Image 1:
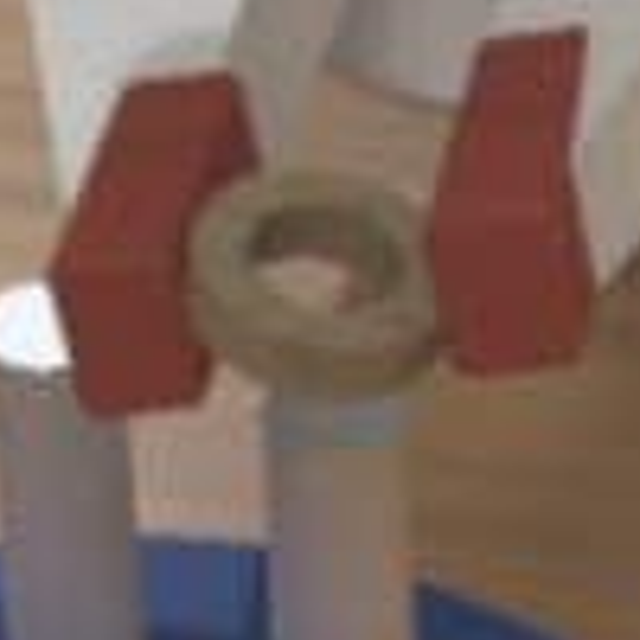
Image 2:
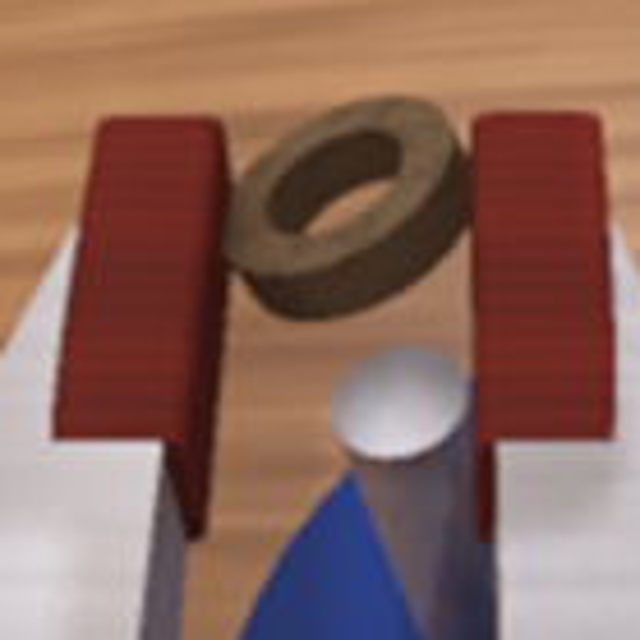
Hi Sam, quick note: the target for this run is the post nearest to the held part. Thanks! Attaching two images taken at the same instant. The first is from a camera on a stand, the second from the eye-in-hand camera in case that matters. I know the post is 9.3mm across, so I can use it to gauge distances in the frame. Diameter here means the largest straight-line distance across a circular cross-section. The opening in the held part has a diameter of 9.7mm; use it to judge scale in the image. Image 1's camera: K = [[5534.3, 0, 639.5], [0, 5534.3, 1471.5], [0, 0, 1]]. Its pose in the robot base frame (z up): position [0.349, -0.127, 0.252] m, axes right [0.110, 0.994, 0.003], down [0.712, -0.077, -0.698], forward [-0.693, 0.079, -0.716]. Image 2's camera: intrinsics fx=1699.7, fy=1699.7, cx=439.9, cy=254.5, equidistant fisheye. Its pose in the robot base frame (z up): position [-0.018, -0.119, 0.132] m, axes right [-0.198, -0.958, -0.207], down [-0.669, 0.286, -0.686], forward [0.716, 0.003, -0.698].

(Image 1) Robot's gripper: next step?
Swing the held part's top 11 deg left and 8 deg to the far side, pivoting on its lower end. Shift the held part 0.1 cm right and 0.5 cm to the far side. Then slide it straight on.
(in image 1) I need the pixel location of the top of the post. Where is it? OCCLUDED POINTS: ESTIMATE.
[333, 411]
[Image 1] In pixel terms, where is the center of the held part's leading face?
[314, 313]
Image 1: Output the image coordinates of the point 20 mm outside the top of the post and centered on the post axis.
[321, 136]
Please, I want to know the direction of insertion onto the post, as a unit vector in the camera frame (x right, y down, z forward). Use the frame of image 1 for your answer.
[0.00, 0.70, 0.72]
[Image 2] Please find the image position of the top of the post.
[399, 400]
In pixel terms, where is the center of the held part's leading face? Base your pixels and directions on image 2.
[363, 232]
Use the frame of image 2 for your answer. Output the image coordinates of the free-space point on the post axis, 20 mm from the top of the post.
[321, 184]
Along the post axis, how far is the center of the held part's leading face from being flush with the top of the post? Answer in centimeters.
1.1 cm
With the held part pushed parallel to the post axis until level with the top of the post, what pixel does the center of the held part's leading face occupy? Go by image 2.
[401, 342]
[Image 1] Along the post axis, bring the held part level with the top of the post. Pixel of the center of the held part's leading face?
[321, 459]
